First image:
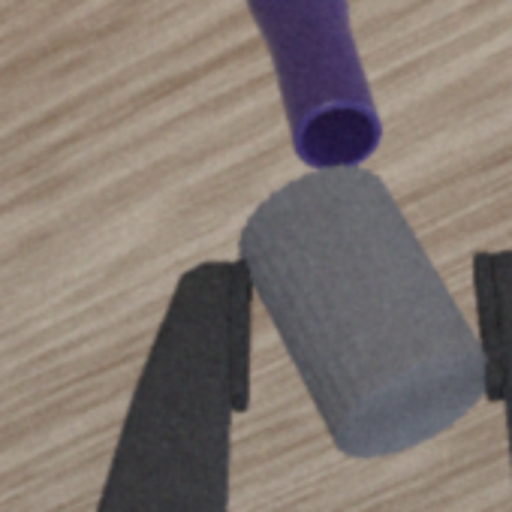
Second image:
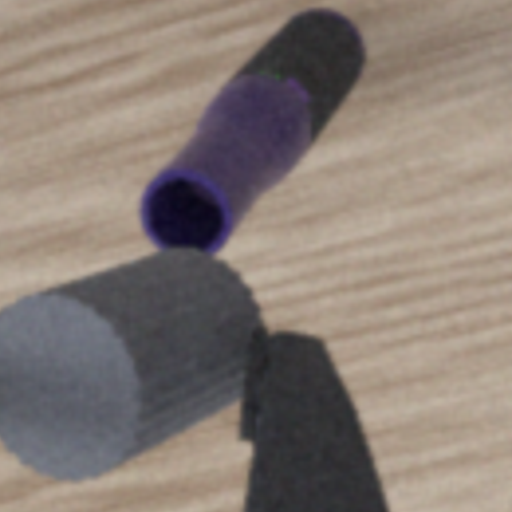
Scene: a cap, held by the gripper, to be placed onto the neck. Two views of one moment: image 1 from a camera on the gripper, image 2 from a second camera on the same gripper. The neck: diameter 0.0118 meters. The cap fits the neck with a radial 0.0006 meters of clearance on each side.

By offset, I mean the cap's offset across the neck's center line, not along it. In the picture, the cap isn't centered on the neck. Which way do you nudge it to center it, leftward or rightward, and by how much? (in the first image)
Rightward, 5.6 mm
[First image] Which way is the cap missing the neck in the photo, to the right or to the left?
It's missing it to the left.
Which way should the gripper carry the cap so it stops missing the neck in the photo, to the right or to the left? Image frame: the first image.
It should carry it to the right.
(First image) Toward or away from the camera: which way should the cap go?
Away from the camera
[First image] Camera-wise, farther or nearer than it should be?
Nearer
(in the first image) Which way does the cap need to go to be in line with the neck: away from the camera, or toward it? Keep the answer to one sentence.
It needs to go away from the camera.
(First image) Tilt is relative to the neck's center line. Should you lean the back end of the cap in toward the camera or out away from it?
toward
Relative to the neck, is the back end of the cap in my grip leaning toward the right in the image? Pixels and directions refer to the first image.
Yes
